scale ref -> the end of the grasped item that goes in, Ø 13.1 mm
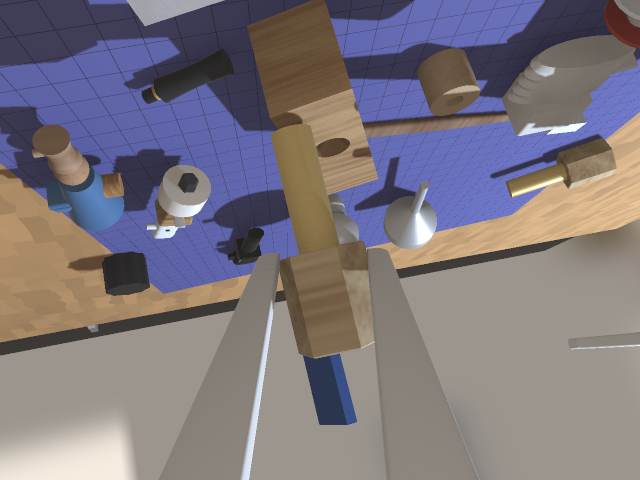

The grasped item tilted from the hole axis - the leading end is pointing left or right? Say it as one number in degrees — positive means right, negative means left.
2
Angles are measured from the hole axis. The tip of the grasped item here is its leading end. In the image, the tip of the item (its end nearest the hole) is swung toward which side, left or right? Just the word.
right
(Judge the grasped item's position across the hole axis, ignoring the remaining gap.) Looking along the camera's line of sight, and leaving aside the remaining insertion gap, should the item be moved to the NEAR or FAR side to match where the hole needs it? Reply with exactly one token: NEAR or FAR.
FAR
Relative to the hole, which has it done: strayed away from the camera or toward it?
toward
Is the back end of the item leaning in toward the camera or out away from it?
away
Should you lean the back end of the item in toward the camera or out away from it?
toward
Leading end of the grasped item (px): [290, 131]
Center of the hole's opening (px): [331, 147]
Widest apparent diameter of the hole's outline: 38 px
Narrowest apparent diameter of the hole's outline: 17 px
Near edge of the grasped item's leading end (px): [288, 126]
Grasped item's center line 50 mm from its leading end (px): [328, 285]
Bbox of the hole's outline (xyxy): [313, 137, 349, 157]
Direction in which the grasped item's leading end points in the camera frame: [-0.23, -0.97, 0.05]
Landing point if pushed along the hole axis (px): [288, 124]
